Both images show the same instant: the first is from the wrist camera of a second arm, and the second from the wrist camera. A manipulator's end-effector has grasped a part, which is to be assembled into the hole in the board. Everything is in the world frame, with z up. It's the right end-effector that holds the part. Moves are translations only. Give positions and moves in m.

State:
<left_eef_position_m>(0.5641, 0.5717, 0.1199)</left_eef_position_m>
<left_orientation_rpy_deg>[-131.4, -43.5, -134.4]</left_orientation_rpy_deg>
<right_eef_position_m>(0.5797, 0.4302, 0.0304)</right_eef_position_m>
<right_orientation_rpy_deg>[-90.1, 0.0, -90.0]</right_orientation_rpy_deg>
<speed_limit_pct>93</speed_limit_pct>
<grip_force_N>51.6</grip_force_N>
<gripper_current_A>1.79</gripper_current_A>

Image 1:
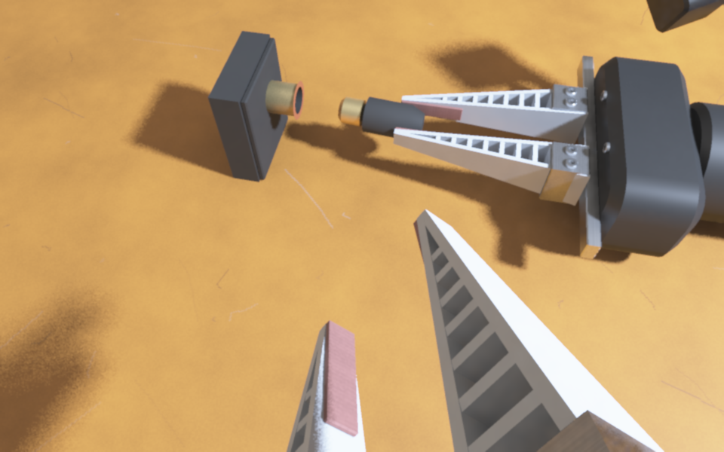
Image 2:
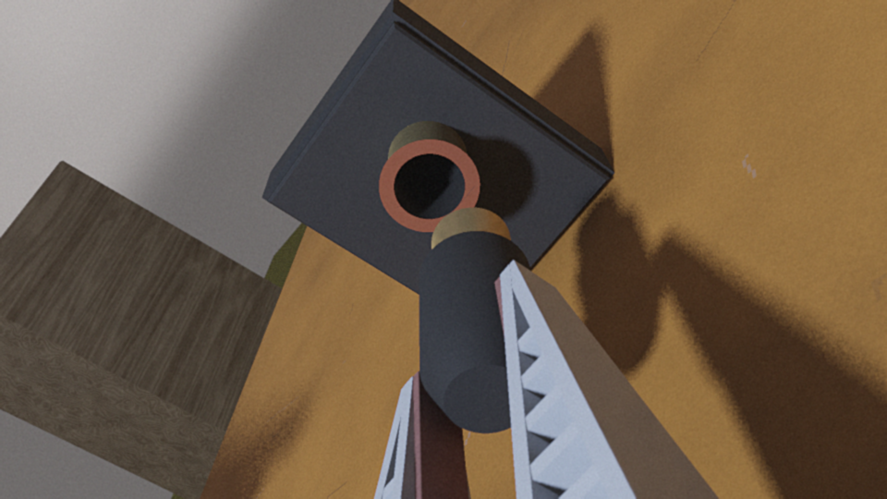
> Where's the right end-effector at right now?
(0.5797, 0.4302, 0.0304)
